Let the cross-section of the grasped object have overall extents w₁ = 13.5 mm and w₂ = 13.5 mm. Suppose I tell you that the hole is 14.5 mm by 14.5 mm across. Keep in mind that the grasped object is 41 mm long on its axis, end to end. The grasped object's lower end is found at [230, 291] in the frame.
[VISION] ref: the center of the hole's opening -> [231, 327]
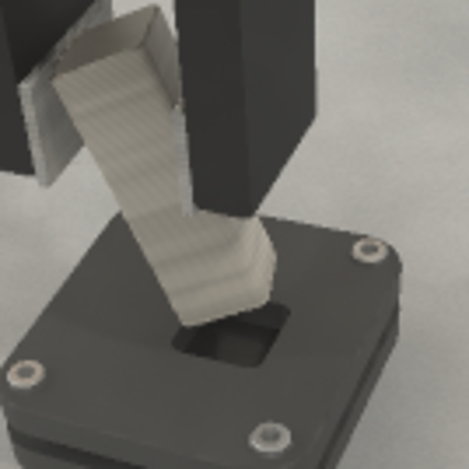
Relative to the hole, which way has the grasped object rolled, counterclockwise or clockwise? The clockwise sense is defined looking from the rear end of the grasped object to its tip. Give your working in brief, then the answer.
Across its tip, its midline runs from [191, 302] to [271, 279]
Matched to the hole, that would run from [194, 294] to [268, 287]
So it's rolled about 17° counterclockwise
=> counterclockwise

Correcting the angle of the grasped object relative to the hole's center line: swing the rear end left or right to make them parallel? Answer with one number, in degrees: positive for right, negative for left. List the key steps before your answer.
Tip at [230, 291]
30 mm back along its center line: [141, 112]
If it were straight, that would be at [216, 111]
The difference has a component of 76.2 px left
At about 7.74 px/mm, that's 76.2 / 7.74 = 9.8 mm
Its rear end leans asin(9.8 / 30) = 19° that way, so its tip points right
=> 19

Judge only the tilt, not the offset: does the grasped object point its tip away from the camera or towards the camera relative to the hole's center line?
towards

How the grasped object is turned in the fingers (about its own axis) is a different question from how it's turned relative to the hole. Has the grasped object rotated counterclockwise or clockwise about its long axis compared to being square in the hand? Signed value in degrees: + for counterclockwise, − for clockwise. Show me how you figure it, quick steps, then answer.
Across its tip, its midline runs from [191, 302] to [271, 279]
Square in the fingers, that would run from [194, 294] to [268, 287]
So it's rolled about 17° counterclockwise
=> 17

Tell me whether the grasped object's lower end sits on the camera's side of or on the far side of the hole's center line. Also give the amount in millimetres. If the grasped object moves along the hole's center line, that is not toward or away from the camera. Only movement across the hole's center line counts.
0.3 mm to the camera's side

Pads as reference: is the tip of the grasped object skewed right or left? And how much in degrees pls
21 degrees right

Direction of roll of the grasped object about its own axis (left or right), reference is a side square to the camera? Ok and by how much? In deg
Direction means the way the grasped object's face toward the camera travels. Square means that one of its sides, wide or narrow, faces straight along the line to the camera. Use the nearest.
22 degrees left
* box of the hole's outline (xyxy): [166, 287, 294, 370]
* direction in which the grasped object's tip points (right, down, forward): [0.42, 0.72, 0.55]

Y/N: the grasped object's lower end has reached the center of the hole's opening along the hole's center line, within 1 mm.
no
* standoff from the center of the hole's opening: 7.3 mm
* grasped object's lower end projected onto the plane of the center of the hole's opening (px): [233, 328]
